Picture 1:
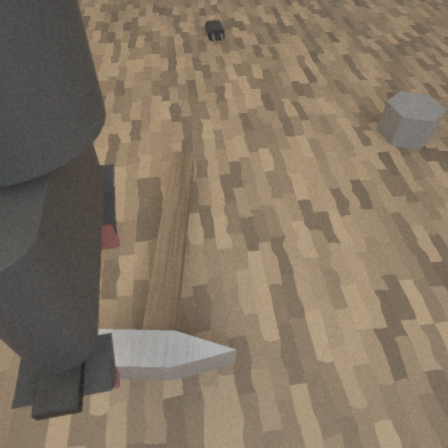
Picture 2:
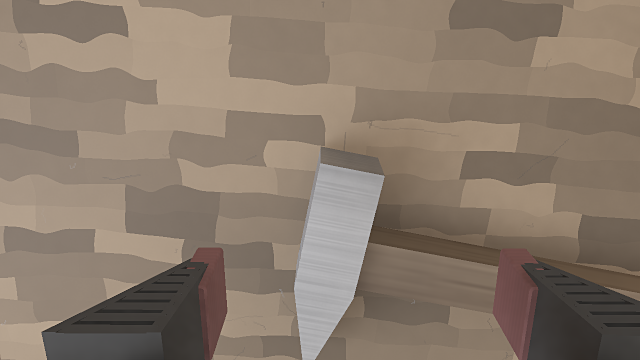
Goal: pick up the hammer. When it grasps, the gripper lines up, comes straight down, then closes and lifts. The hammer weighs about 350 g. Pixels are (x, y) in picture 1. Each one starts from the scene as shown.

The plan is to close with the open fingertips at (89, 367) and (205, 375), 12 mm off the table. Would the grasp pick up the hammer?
No.

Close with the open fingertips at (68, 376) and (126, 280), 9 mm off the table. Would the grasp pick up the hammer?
No.

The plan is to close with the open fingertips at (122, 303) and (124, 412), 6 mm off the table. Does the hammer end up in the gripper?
Yes

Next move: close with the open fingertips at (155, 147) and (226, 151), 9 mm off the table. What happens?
The fingers miss it, and close on air.

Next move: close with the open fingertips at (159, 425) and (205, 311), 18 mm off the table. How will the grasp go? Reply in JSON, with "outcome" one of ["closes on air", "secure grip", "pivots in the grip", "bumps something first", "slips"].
{"outcome": "secure grip"}

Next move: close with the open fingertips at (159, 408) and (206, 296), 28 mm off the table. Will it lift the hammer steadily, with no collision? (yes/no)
no

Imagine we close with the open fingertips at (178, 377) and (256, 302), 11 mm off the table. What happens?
A finger hits the hammer on the way in.
